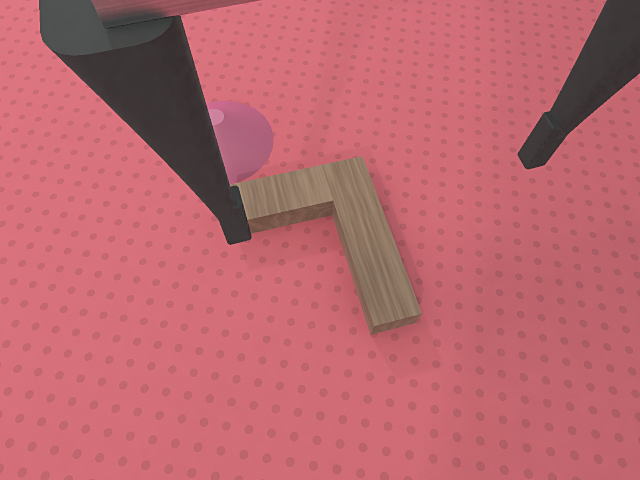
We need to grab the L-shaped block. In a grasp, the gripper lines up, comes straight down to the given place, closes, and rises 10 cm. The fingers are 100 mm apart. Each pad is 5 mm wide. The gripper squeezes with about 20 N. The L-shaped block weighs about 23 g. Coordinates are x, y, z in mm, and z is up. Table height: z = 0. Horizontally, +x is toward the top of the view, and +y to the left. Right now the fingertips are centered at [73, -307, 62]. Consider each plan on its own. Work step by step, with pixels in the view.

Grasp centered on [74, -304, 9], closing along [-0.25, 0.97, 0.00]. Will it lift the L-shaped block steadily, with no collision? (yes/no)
Open fingertips: [259, 279] and [471, 230]
Their height above the table: 9 mm
Way in: clear.
The fingers overlap it by 5 mm from their tips.
Width at the pads: 20 mm
Once gripped, the pads press on it head-on.
Weight: about 23 g
Center of mass: [333, 225], 23 mm horizontally from the middle of where it's gripped
The pads can hold that.
Answer: yes

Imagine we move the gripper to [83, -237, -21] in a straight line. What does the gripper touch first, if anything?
Path of the gripper's tip: [390, 194] to [230, 262]
Height above the table: 62 mm to -21 mm
After 67 mm, a finger hits the L-shaped block at [381, 207].
Answer: The L-shaped block

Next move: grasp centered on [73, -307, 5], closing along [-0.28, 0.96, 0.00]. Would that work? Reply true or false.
Open fingertips: [266, 289] and [472, 233]
Their height above the table: 5 mm
Way in: clear.
The fingers overlap it by 9 mm from their tips.
Width at the pads: 20 mm
Once gripped, the pads press on it head-on.
Weight: about 23 g
Center of mass: [333, 225], 25 mm horizontally from the middle of where it's gripped
The pads can hold that.
Answer: true
